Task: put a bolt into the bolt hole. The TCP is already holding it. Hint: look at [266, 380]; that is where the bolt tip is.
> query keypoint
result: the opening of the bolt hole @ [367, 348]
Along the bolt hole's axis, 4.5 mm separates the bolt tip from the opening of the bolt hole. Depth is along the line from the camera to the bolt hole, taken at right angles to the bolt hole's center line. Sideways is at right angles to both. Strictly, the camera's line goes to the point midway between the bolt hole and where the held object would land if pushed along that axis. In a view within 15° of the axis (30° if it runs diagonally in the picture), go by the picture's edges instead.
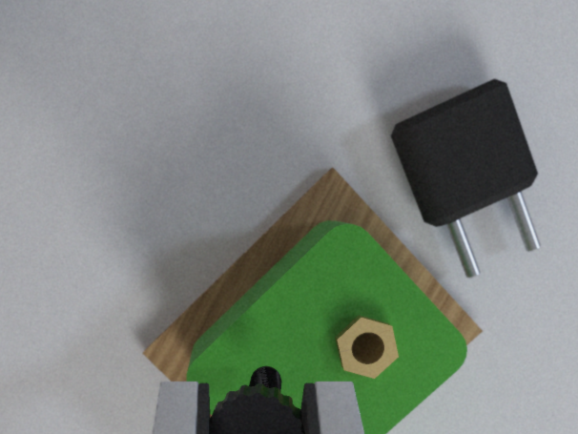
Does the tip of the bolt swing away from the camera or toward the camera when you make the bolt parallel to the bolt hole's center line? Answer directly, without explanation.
Toward
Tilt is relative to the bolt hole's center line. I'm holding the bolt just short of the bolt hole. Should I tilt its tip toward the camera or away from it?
Toward the camera.
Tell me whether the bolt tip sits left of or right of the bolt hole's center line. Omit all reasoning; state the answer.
Left
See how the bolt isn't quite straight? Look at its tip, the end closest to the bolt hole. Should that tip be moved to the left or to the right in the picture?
Left
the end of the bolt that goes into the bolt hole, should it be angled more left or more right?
left
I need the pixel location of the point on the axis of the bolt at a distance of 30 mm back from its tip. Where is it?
[259, 416]
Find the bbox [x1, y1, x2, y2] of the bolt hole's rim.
[351, 332, 384, 364]
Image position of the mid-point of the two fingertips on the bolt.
[254, 416]
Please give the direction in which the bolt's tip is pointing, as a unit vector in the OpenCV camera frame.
[0.10, -0.20, 0.98]
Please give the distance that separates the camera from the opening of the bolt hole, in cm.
17.8 cm
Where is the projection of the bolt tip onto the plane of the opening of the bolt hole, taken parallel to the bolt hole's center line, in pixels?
[265, 375]
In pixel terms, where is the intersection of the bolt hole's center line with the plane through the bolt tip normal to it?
[371, 352]
